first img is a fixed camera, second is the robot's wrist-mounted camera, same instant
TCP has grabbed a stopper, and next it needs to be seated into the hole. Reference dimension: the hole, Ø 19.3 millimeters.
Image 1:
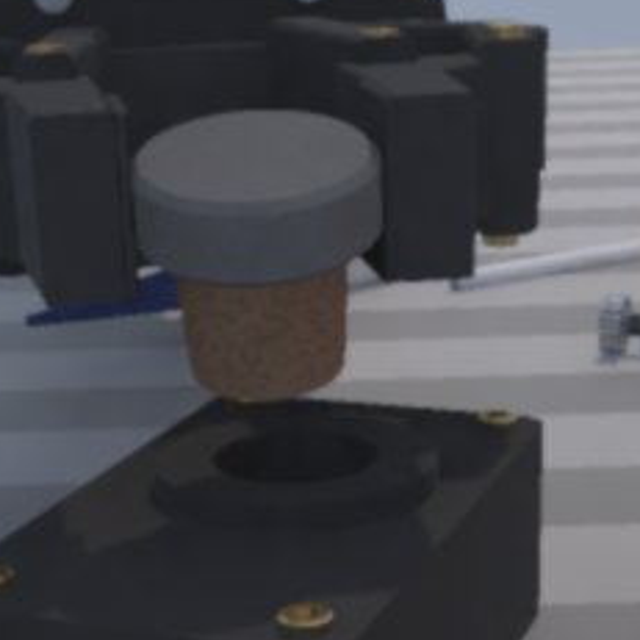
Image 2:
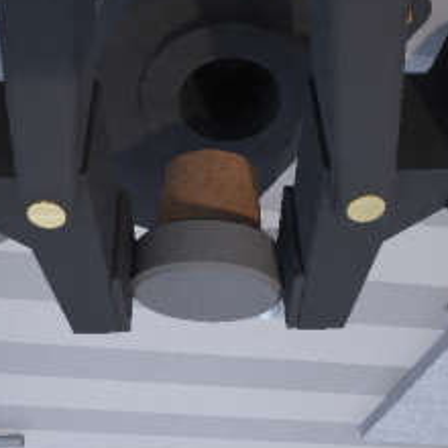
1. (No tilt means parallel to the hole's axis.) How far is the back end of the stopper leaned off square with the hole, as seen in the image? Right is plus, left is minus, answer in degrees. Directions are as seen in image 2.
-3.8°
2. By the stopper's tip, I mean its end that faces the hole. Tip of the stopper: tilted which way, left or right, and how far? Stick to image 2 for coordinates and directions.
3.8° to the right
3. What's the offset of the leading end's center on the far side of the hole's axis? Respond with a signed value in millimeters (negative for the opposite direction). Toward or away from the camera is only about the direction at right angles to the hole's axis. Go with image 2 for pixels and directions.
6.0
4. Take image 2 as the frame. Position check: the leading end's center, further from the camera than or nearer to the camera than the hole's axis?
further
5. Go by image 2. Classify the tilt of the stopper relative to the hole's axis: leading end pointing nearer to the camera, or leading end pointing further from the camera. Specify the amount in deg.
nearer, 13.0°
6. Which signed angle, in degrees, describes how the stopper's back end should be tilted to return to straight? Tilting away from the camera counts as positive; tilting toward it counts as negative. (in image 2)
-13.0°
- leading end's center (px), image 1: (268, 362)
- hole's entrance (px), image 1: (295, 455)
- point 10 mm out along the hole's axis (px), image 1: (292, 371)
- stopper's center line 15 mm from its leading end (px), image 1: (258, 234)
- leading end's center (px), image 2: (211, 176)
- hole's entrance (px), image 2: (229, 102)
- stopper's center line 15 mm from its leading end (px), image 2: (208, 250)
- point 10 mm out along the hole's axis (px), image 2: (231, 139)
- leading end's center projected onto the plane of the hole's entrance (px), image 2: (210, 128)
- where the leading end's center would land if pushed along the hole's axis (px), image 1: (272, 475)
